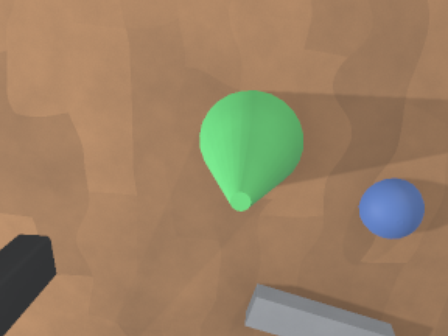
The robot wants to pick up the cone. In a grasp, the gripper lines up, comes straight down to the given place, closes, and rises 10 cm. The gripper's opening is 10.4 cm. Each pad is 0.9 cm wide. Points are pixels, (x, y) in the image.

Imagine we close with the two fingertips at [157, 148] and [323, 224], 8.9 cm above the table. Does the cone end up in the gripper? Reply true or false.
true
